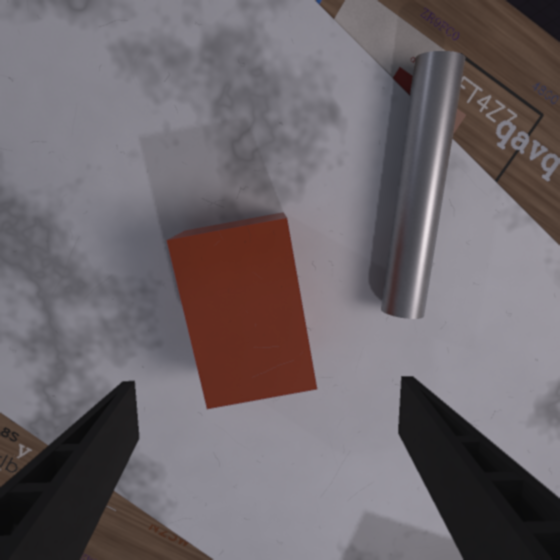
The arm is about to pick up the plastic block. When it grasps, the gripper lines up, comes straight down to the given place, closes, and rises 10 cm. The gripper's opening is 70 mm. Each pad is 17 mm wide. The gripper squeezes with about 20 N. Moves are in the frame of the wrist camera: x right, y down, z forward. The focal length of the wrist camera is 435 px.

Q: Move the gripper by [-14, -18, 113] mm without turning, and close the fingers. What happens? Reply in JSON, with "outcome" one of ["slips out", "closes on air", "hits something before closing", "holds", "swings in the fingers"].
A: {"outcome": "holds"}

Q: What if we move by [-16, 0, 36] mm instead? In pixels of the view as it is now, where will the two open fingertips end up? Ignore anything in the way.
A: [125, 377] and [326, 374]

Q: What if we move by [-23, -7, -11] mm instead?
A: [25, 393] and [317, 388]

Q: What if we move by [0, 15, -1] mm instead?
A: [136, 468] and [400, 462]

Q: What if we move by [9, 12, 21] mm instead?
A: [186, 428] and [408, 423]

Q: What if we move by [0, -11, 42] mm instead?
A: [175, 344] and [368, 341]

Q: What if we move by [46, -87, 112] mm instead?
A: [294, 179] and [427, 178]

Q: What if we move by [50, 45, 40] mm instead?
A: [313, 503] and [507, 498]
